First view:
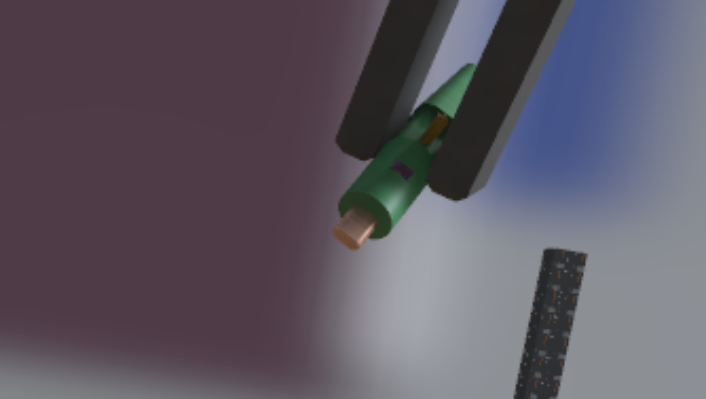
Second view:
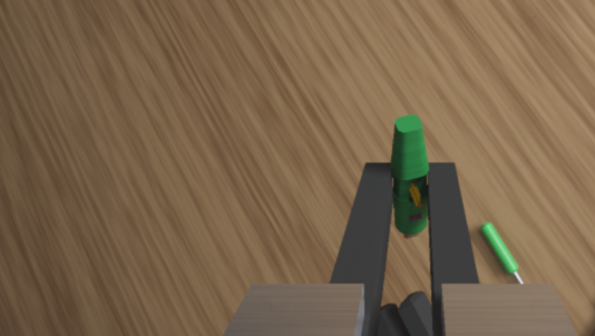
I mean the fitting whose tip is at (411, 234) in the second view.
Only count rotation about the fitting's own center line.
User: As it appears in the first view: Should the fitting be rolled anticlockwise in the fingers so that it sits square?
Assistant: yes

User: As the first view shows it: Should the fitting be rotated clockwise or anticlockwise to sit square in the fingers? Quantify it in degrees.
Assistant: 18° anticlockwise
